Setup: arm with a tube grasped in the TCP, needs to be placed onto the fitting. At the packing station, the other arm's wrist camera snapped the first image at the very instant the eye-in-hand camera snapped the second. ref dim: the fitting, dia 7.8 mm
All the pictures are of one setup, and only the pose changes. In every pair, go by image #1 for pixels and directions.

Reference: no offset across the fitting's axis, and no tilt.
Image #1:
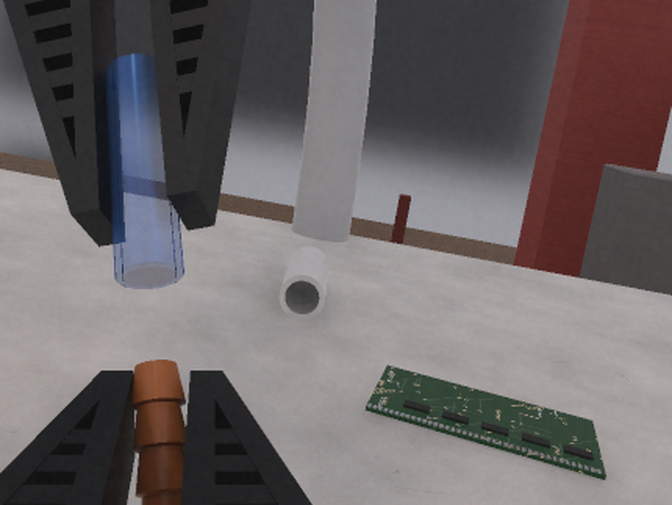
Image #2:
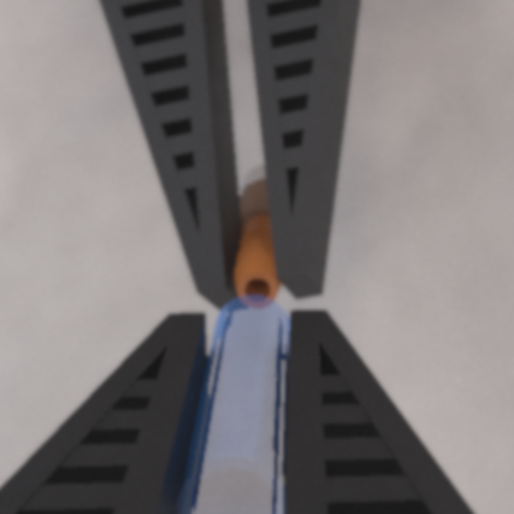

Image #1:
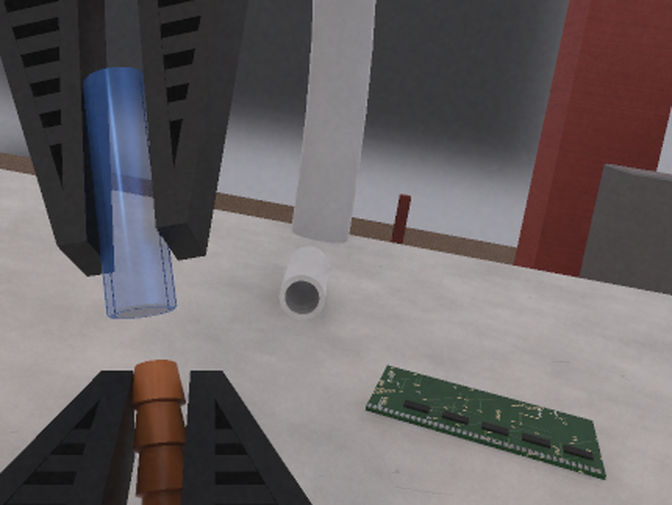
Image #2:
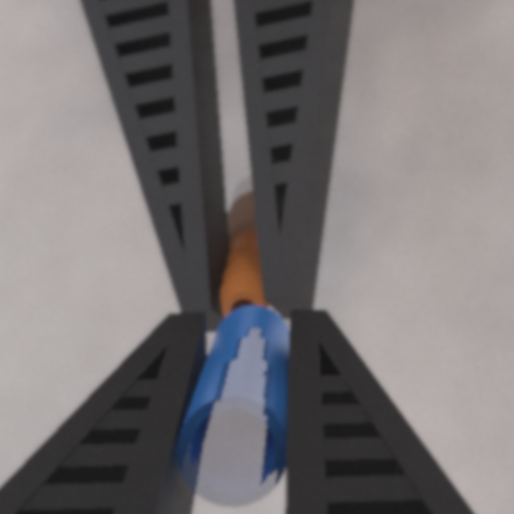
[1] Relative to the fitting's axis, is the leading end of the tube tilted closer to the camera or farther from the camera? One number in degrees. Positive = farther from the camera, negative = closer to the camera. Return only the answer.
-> 11

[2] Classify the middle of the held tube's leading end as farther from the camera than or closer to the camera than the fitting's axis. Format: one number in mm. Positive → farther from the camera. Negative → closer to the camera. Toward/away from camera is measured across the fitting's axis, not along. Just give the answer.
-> 1.3

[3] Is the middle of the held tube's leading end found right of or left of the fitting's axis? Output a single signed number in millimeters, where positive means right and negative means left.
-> -1.5
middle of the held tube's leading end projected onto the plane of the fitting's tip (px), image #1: (145, 369)
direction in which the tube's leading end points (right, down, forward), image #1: [0.14, 0.94, -0.30]
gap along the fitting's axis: 8.5 mm

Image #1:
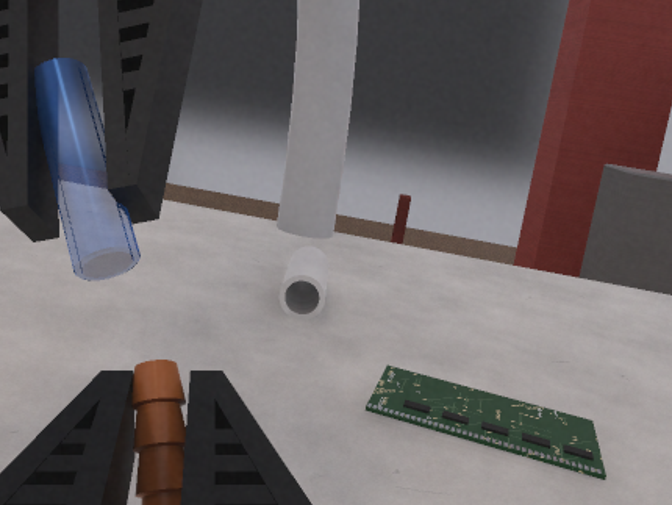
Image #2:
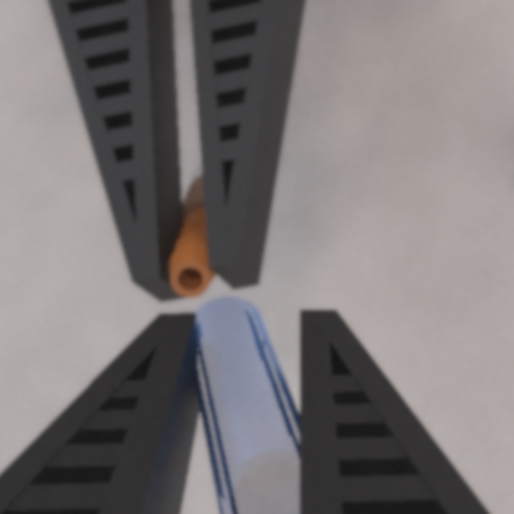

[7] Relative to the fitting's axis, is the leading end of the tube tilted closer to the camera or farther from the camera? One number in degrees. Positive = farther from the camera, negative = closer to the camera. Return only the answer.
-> -3

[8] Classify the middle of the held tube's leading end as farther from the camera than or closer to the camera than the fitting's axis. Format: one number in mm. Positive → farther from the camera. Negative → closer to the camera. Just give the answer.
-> 2.5

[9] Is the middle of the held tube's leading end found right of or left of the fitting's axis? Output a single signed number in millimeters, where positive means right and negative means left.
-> -6.2
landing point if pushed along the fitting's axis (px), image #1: (112, 374)
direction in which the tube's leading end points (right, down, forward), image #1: [0.29, 0.82, -0.49]
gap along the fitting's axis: 17.0 mm

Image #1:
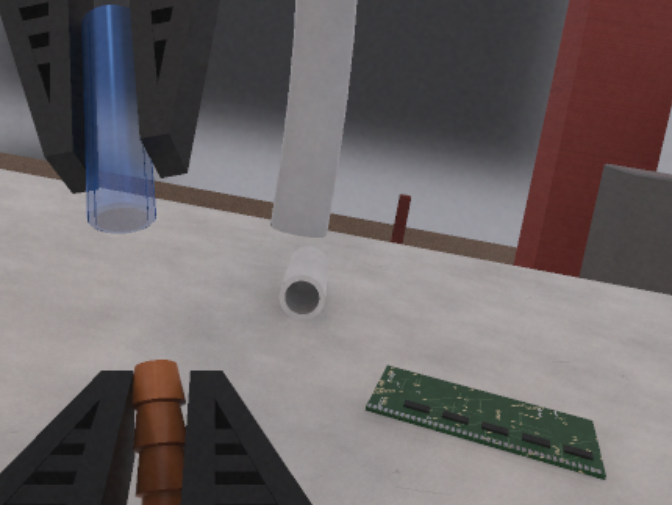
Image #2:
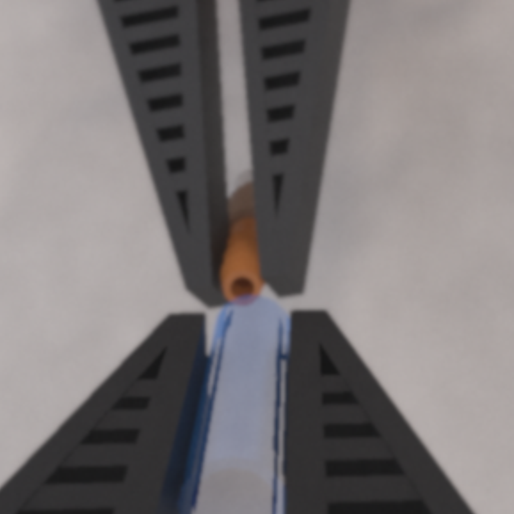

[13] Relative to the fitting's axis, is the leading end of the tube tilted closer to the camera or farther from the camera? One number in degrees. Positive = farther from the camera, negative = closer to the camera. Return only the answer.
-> 0

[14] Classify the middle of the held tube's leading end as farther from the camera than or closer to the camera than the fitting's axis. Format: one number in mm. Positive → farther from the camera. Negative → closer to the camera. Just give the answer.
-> -2.5

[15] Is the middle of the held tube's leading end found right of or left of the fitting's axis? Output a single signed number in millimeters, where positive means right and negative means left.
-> -3.6
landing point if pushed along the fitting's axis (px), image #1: (129, 363)
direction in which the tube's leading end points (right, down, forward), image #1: [0.10, 0.87, -0.48]
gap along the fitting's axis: 22.2 mm
